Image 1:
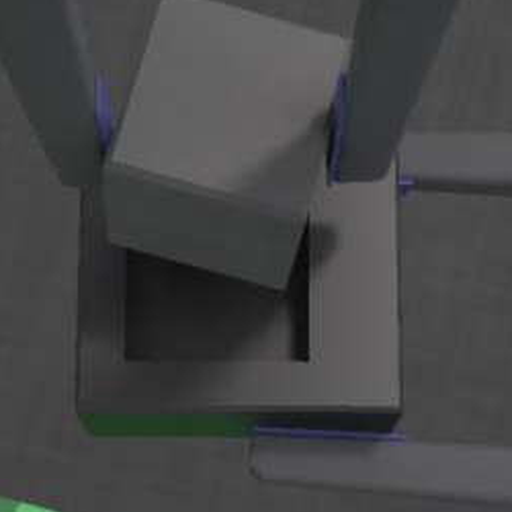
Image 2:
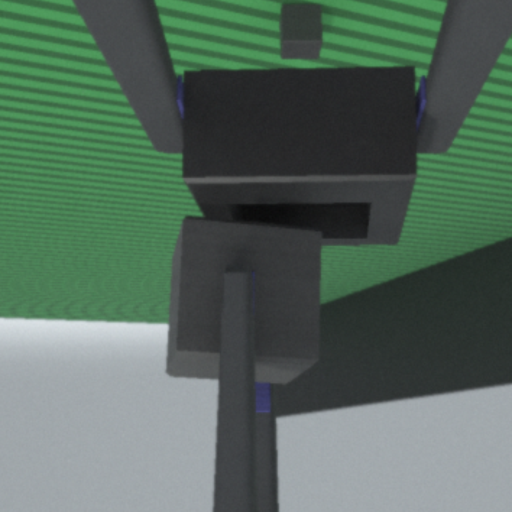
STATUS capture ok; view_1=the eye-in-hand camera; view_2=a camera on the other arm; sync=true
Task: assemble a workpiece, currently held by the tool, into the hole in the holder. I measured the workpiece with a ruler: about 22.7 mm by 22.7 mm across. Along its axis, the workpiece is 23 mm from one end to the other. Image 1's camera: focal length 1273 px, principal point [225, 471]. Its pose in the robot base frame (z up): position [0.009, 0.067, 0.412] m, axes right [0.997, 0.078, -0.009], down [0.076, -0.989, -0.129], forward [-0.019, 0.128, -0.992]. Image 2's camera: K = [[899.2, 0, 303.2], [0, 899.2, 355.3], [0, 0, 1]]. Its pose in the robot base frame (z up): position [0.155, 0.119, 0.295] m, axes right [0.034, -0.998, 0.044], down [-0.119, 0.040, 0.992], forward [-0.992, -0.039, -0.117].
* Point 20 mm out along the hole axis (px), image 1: [215, 214]
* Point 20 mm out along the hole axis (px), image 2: [301, 336]
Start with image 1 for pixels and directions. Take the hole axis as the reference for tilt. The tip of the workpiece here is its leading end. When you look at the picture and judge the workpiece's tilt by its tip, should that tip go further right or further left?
The tip should go further right.
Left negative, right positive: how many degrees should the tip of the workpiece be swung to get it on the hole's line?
4°
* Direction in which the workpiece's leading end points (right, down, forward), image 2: [0.03, -0.98, 0.18]
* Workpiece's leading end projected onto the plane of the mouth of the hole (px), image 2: [243, 222]
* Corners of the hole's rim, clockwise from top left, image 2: [226, 204], [371, 202], [366, 238], [241, 239]
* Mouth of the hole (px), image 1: [217, 272]
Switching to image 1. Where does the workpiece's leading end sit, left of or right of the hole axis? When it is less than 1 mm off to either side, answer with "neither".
neither
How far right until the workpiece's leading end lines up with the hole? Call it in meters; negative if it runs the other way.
-0.0007
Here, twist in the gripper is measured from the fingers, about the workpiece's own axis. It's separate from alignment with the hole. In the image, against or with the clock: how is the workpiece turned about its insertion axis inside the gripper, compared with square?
with the clock
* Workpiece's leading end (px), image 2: [243, 240]
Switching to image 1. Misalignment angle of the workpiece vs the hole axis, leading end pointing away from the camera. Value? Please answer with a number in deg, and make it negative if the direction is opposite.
-1
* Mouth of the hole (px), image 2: [301, 222]
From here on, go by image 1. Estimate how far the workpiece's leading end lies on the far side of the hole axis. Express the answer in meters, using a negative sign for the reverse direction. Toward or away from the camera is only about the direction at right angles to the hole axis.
0.0102
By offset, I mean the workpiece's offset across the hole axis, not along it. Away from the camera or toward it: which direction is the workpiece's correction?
Toward the camera.
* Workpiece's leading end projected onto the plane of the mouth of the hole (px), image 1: [219, 196]
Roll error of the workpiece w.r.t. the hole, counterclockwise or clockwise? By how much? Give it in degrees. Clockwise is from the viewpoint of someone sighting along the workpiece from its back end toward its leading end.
Clockwise, 15°
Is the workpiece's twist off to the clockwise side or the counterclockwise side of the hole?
clockwise
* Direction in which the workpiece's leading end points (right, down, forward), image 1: [-0.06, 0.20, 0.98]
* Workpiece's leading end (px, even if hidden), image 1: [219, 187]
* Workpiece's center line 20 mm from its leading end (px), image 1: [229, 112]
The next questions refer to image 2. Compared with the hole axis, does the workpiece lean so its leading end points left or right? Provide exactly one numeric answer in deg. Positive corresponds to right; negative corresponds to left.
2
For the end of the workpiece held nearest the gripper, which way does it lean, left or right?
left
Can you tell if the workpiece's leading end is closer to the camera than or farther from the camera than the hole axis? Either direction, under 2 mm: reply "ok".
ok
